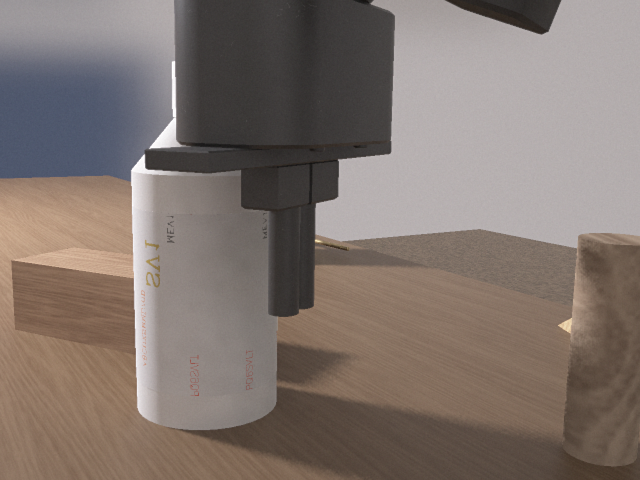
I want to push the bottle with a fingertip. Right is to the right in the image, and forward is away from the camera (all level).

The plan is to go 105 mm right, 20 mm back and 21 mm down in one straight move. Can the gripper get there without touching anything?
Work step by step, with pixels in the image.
Path of the gripper's tip: (291, 309) to (592, 389)
Height above the table: 62 mm to 41 mm
Nothing is in the way.
Answer: Yes
